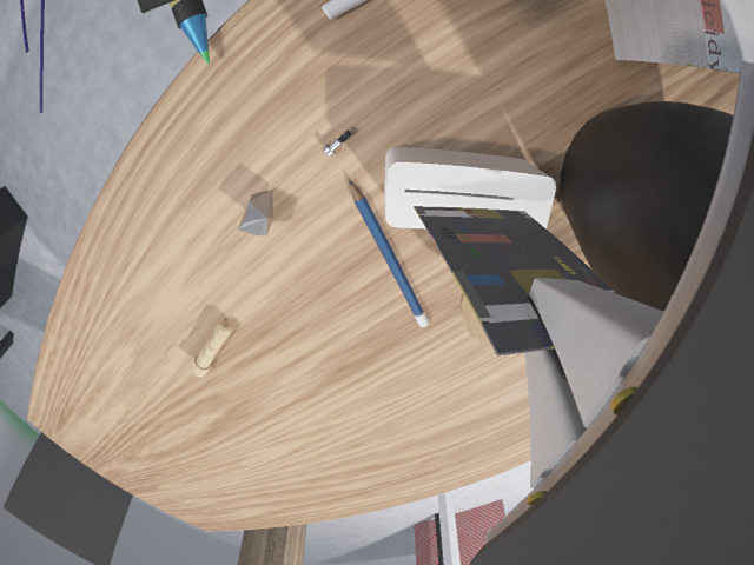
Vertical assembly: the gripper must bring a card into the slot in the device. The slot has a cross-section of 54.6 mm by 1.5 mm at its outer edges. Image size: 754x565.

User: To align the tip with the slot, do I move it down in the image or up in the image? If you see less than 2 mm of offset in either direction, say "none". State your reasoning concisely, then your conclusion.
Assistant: Tip at (472, 208), slot at (461, 194)
Gap along the axis ≈ 15.3 mm
Pushed straight in, it lands at (464, 197)
Its miss has a component of 2.9 px down in the image
Scale that way ≈ 1.97 px/mm
Offset = 2.9 / 1.97 = 1.5 mm
Answer: none
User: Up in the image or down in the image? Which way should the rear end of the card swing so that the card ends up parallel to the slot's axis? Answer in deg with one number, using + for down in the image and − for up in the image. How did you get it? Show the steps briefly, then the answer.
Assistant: Tip at (472, 208)
50 mm back along its center line: (527, 267)
If it were straight, that would be at (509, 266)
The difference has a component of 1.0 px down in the image
At about 2.77 px/mm, that's 1.0 / 2.77 = 0.4 mm
Its rear end leans asin(0.4 / 50) = 0° that way
Answer: 0
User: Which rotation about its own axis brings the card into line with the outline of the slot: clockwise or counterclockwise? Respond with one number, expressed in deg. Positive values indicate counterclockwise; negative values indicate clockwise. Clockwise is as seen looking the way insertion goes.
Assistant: 1
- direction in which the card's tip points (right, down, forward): [-0.13, -0.55, 0.83]
